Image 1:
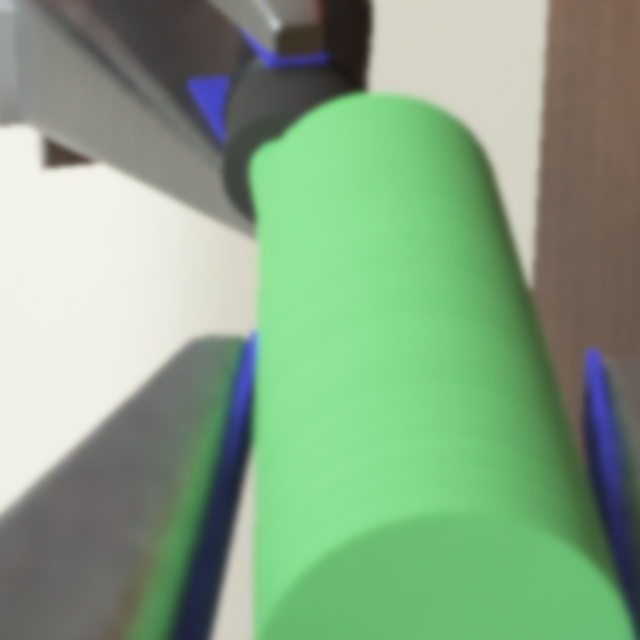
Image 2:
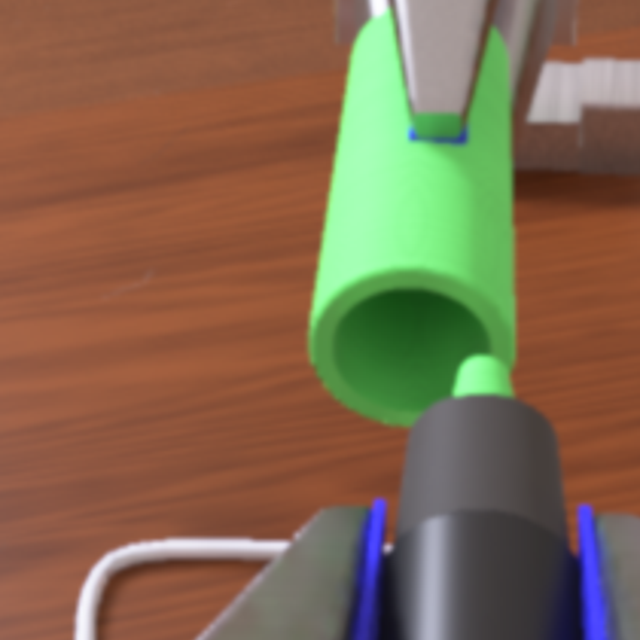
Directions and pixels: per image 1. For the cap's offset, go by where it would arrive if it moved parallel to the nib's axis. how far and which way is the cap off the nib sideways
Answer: 7.3 mm right
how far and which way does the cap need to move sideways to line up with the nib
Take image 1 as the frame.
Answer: 7.3 mm left
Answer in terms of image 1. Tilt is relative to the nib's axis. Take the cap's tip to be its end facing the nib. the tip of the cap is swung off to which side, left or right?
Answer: left
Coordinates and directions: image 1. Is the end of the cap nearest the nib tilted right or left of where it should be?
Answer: left
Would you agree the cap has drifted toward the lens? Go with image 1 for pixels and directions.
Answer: Yes
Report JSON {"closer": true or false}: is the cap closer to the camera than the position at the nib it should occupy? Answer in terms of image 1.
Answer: {"closer": true}
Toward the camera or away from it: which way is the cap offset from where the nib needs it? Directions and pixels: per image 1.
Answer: Toward
